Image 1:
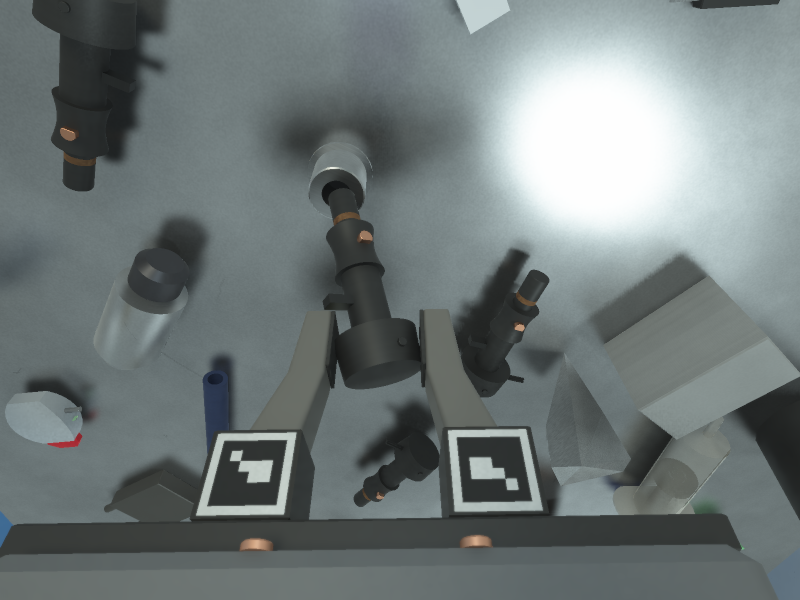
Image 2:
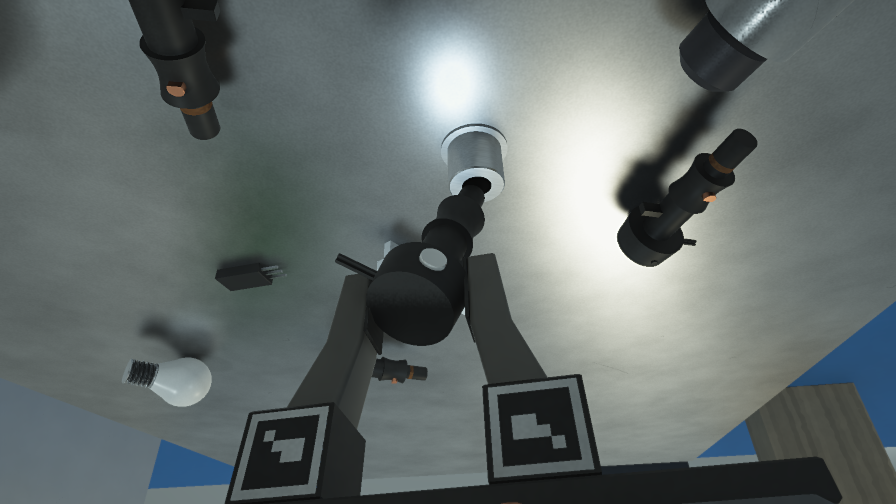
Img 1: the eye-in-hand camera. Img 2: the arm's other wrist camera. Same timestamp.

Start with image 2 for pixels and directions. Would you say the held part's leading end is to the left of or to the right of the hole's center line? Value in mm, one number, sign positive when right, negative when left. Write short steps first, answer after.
Tip at (472, 196), hole at (476, 186)
Gap along the axis ≈ 2.9 mm
Pushed straight in, it lands at (471, 188)
Its miss has a component of 5.1 px left
Scale that way ≈ 3.32 px/mm
Offset = 5.1 / 3.32 = 1.5 mm
Answer: -1.5
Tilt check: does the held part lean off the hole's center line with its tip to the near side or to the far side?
Far side
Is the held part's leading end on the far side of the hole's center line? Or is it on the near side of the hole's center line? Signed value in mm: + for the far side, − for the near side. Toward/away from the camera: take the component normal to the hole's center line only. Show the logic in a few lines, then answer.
Image 2: tip at (472, 196), hole at (476, 186)
Image 1: tip at (341, 196), hole at (336, 194)
Let g be the gap along the axis, d the offset away from image 2's camera, and s the offset to the right in image 2
s ≈ -1.6 mm
In image 2 it looks 2.8 mm out along the axis: 0.76 g + 0.65 d = 2.8
In image 1 it looks 0.3 mm out along the axis: 0.43 g - 0.89 d + 0.13 s = 0.3
Solving: g = 3.0 mm, d = 0.9 mm
Answer: 0.9
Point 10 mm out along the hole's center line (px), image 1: (333, 210)
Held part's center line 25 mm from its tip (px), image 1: (358, 268)
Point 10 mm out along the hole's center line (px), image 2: (478, 212)
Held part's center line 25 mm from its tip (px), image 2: (449, 237)
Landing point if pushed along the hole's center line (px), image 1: (341, 192)
